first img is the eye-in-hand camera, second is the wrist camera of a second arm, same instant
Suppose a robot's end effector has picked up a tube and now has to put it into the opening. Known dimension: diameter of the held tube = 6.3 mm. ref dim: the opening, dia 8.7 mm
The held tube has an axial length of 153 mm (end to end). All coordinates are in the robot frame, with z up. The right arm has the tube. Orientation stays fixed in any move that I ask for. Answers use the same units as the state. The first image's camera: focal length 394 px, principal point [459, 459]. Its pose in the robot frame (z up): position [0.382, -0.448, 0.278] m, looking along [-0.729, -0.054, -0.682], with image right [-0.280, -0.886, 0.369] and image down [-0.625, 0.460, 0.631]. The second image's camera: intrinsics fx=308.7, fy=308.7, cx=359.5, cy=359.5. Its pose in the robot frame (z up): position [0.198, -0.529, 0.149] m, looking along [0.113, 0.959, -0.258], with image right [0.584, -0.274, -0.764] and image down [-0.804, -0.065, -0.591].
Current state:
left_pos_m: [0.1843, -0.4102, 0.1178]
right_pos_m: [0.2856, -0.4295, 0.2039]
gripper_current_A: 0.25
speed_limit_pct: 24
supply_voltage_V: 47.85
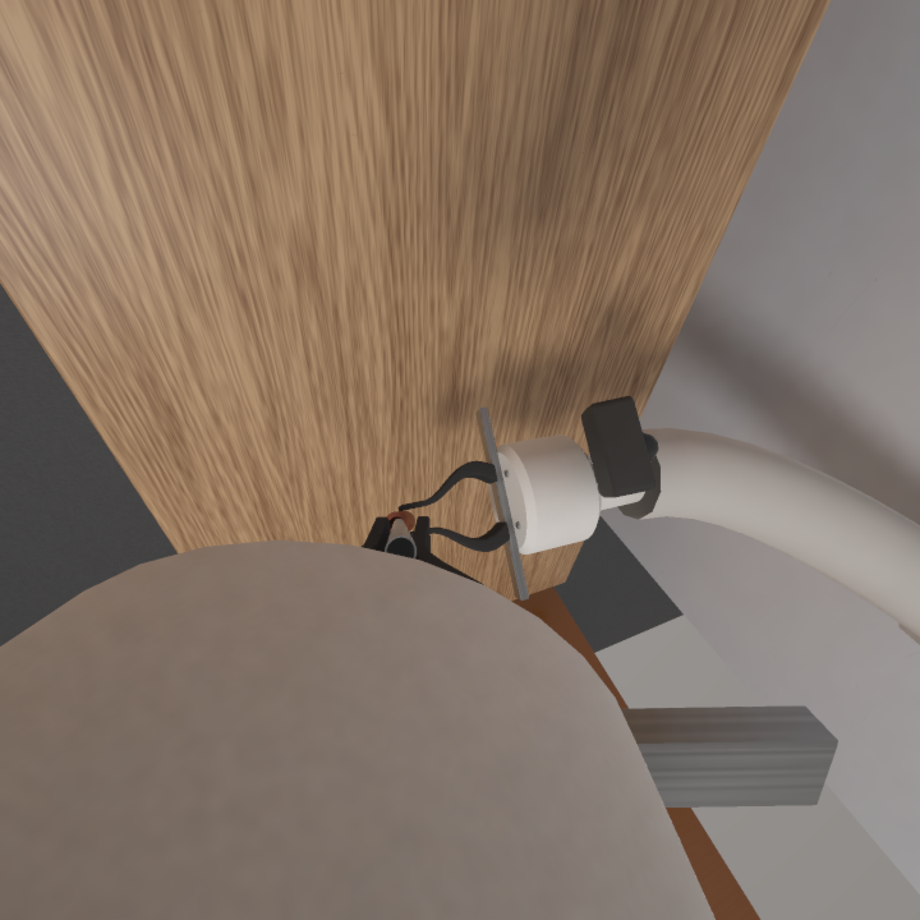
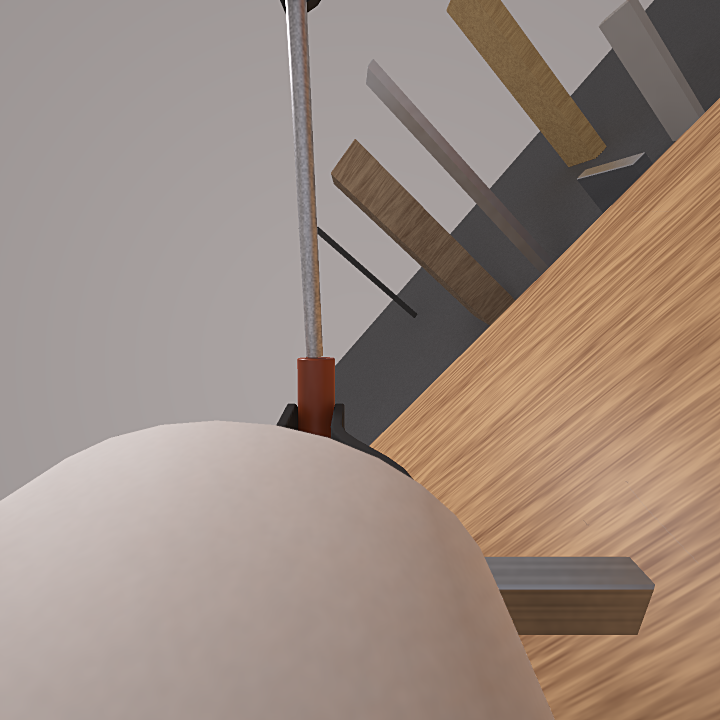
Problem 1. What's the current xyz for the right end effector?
[0.2856, -0.4295, 0.2039]
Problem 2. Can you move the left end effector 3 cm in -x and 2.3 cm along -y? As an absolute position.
[0.1543, -0.4332, 0.1178]
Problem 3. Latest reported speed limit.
24%
